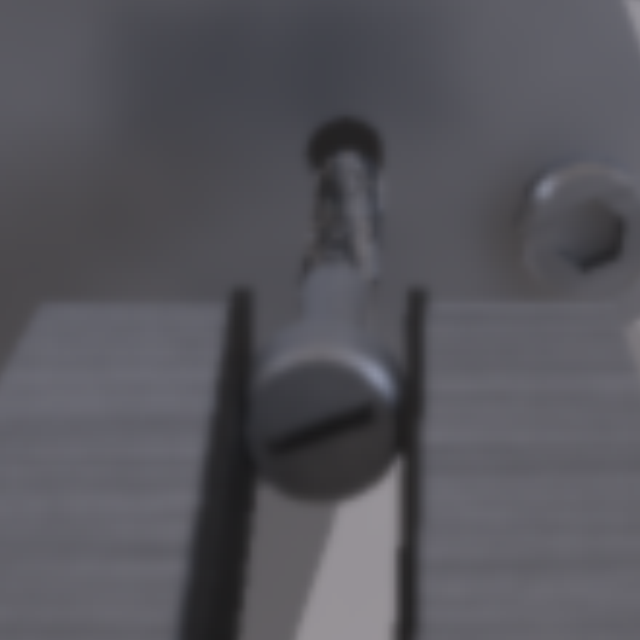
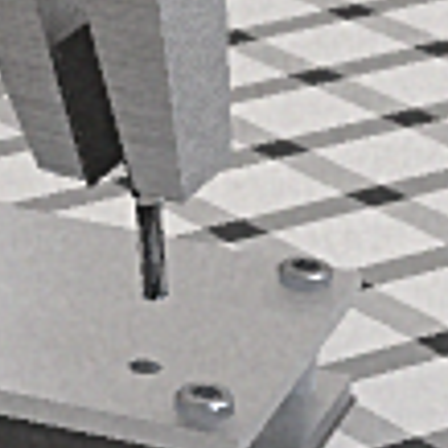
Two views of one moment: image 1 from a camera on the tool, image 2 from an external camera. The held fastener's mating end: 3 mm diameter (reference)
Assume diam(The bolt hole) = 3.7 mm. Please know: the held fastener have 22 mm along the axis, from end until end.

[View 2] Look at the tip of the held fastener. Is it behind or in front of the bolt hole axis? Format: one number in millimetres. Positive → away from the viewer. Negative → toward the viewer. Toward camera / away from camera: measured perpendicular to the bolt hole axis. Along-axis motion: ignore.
1
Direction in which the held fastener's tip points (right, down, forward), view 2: [0.08, 0.94, 0.33]
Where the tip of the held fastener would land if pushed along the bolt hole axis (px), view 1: (339, 131)
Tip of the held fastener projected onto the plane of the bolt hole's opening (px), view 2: (150, 363)
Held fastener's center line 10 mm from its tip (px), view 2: (148, 211)
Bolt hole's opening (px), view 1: (345, 156)
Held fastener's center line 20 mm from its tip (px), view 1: (323, 408)
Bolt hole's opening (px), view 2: (145, 367)

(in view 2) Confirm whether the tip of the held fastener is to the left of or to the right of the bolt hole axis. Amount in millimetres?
Right, 1 mm
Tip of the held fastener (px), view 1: (350, 185)
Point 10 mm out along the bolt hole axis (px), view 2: (150, 283)
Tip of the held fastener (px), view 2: (154, 296)

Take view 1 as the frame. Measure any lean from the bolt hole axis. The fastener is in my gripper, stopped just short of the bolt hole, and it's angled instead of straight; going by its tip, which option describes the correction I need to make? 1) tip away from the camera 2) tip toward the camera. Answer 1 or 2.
1

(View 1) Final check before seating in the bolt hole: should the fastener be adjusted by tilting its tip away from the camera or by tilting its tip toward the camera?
It should be adjusted by tilting its tip 3° away from the camera.
